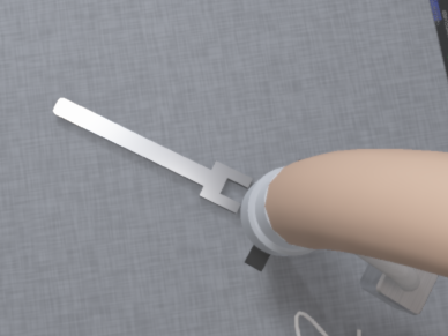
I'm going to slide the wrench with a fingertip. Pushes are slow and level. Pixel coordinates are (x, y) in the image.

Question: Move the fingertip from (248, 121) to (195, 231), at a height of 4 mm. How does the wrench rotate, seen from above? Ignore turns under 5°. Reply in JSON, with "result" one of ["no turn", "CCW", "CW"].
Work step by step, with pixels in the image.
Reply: In the image, it goes mostly down.
The center of mass is at (157, 154).
The push's line passes right of the center of mass.
Pushing down, right of the center of mass, turns it clockwise.
Answer: {"result": "CW"}
